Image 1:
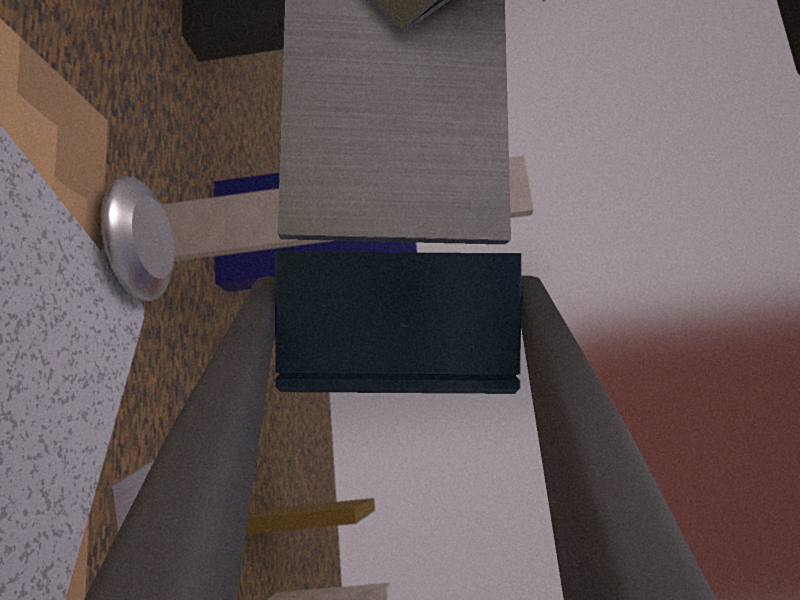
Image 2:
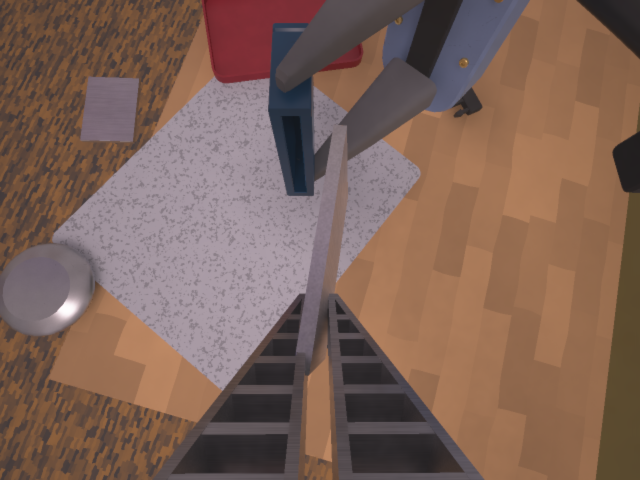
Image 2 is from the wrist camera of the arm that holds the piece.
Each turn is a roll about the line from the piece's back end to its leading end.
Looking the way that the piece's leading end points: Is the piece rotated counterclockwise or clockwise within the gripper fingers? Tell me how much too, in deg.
6° counterclockwise
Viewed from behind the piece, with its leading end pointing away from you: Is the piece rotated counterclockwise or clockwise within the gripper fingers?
Counterclockwise
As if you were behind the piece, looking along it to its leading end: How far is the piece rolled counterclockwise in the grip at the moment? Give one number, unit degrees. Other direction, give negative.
6
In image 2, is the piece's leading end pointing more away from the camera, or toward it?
Away
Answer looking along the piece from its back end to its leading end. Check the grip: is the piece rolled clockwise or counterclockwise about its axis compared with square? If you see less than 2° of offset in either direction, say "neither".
Counterclockwise
